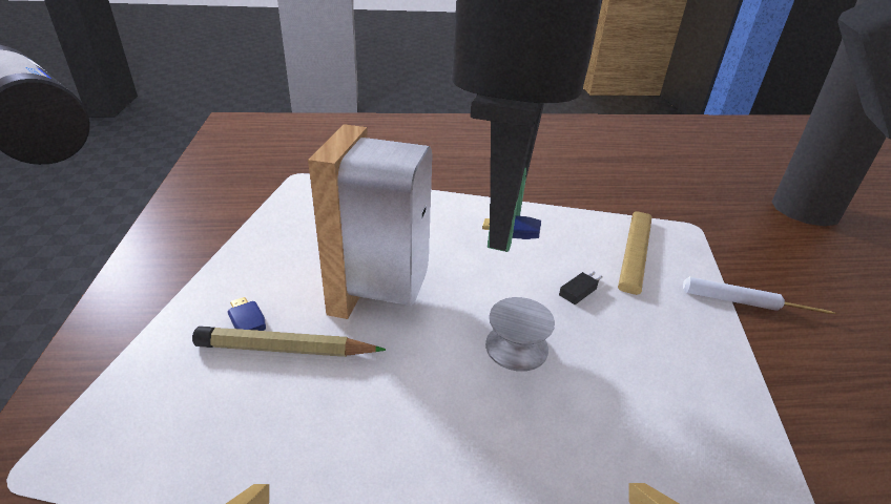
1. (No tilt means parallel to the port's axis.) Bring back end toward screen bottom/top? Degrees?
Toward screen bottom, 3°
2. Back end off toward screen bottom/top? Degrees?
Toward screen top, 3°
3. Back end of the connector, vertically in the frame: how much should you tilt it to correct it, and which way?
3°, down
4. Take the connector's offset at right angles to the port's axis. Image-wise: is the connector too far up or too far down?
Too far down
